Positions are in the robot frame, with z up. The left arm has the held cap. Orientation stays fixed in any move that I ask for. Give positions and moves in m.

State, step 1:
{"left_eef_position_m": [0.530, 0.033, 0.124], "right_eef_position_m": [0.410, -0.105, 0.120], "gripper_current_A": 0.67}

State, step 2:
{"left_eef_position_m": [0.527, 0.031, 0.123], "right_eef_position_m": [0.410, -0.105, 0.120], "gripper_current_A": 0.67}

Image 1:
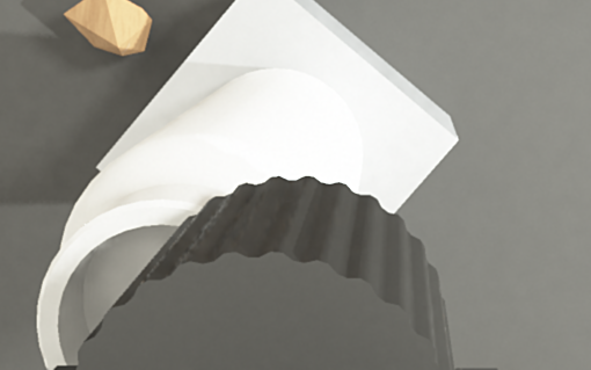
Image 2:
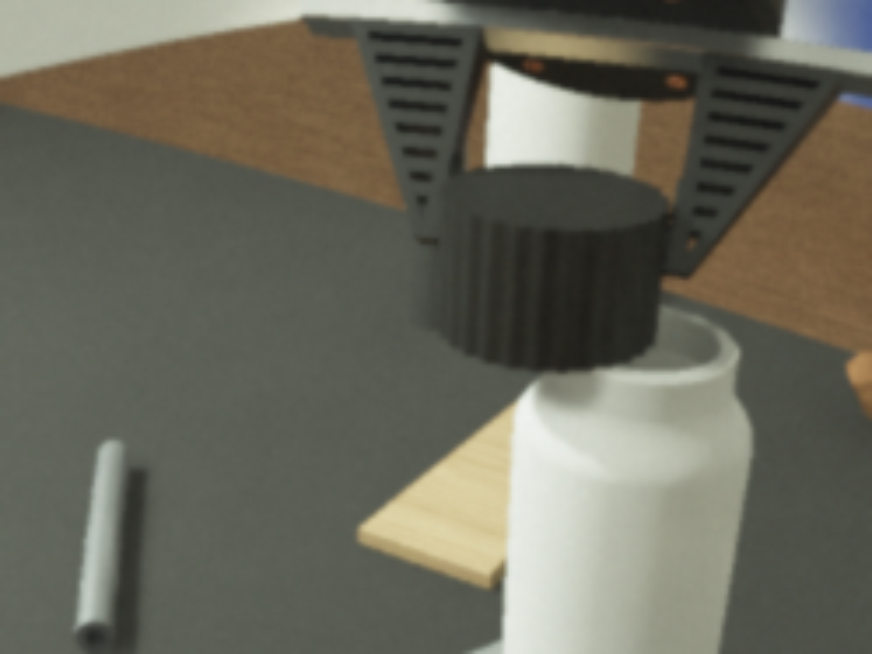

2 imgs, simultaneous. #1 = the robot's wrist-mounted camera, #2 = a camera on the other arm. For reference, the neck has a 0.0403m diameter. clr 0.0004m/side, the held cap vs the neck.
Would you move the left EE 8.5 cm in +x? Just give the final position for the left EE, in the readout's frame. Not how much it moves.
[0.612, 0.031, 0.123]
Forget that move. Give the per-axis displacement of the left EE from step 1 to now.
[-0.003, -0.002, -0.001]
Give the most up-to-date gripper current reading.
0.67 A
